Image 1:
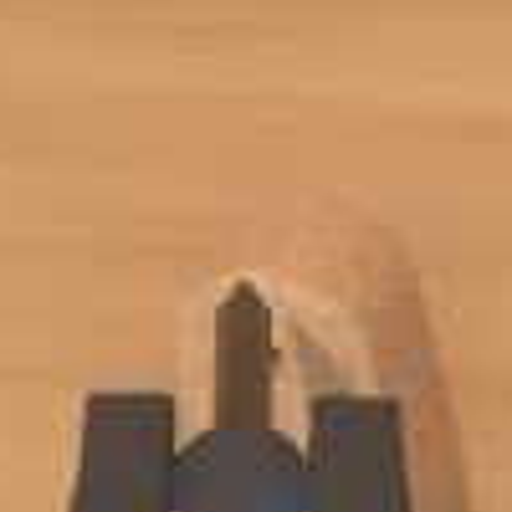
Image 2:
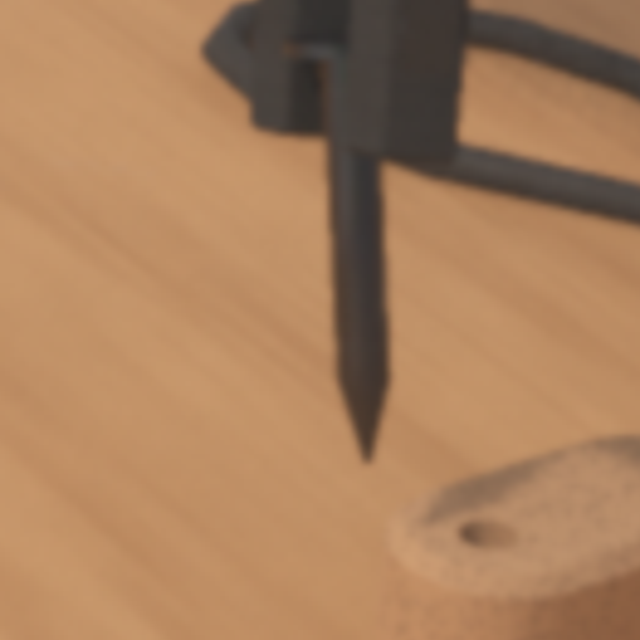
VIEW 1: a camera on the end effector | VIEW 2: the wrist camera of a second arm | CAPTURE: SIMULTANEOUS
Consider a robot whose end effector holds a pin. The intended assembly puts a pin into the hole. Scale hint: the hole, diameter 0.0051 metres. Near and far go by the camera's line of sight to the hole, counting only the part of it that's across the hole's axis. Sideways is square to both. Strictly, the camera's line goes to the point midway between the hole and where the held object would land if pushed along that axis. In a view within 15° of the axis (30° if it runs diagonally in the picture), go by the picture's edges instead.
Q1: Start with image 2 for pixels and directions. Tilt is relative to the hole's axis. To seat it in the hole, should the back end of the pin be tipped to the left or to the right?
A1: right

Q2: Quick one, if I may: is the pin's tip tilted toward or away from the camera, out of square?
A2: Toward

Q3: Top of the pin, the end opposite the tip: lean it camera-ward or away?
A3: Camera-ward

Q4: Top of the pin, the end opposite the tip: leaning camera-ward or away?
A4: Away

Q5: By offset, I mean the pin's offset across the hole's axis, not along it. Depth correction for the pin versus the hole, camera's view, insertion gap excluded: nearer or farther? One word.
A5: farther

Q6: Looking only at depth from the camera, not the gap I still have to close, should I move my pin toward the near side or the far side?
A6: Toward the far side.

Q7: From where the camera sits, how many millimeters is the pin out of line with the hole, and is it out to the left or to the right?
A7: 10 mm, to the left

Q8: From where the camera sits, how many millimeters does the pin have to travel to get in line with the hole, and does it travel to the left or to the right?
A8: 10 mm, to the right
